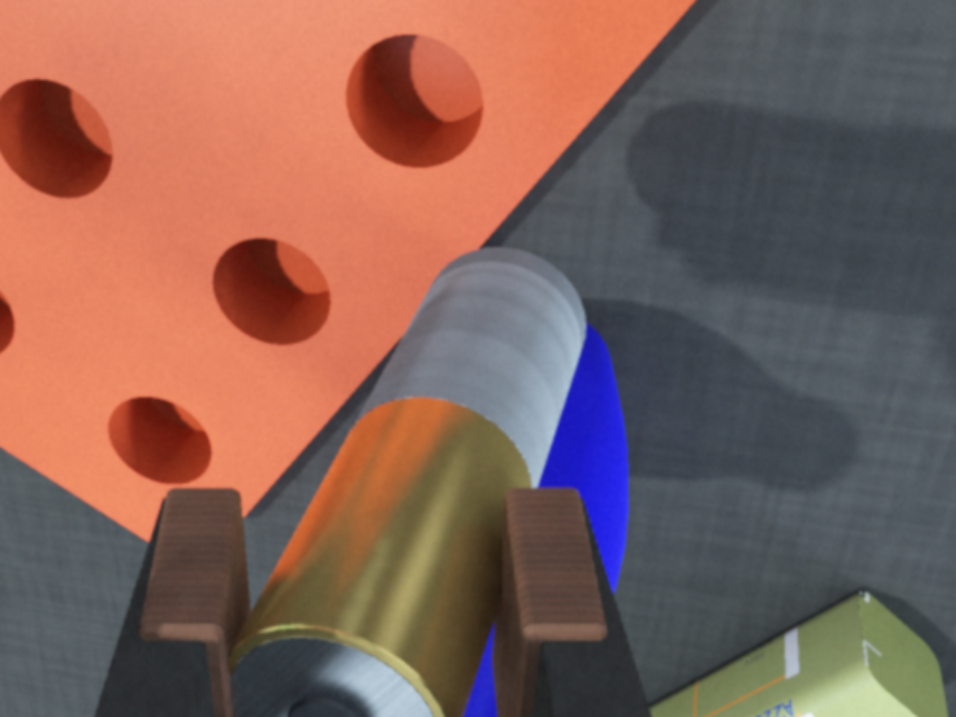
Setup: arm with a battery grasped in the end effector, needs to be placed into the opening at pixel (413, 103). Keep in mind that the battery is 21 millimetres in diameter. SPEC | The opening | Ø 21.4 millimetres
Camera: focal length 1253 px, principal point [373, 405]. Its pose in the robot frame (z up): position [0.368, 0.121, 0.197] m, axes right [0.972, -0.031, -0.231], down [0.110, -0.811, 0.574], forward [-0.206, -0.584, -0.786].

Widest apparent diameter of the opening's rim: 141 px
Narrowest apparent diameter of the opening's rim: 129 px
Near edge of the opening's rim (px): [436, 39]
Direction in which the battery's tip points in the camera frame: [0.29, -0.54, 0.79]
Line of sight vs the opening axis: 25 degrees
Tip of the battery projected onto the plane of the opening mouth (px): [543, 182]
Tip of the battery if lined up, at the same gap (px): [348, 225]
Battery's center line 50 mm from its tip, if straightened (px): [429, 585]
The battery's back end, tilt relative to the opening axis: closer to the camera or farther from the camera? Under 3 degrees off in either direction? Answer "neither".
neither
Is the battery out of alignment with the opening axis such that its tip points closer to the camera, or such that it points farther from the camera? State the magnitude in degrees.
0 degrees
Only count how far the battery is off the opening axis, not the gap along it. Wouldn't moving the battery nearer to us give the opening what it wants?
Yes
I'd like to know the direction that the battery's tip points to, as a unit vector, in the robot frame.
[0.06, -0.03, -1.00]
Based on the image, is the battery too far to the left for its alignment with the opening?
No
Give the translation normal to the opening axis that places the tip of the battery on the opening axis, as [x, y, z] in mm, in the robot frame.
[-20.4, 11.6, 0.0]
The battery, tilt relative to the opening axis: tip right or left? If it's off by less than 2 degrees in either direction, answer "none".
Right
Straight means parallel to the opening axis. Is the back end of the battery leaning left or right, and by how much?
Left, 4°
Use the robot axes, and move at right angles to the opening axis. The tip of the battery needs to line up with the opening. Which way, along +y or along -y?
+y
